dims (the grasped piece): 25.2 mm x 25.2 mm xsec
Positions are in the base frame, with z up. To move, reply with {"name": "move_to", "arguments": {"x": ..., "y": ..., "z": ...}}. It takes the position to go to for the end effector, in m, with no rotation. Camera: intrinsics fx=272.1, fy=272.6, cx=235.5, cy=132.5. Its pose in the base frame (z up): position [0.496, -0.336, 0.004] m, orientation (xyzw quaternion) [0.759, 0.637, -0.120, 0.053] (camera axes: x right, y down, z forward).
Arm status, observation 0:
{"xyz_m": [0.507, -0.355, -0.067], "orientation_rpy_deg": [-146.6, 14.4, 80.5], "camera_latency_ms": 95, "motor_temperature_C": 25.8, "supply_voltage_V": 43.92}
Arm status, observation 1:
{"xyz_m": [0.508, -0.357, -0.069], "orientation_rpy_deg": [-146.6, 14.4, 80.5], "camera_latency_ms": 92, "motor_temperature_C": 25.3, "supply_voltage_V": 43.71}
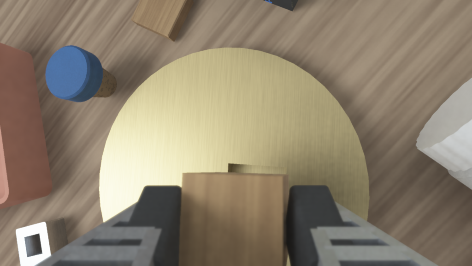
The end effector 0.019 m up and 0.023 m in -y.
{"name": "move_to", "arguments": {"x": 0.508, "y": -0.380, "z": -0.050}}

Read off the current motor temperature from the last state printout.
25.3 C
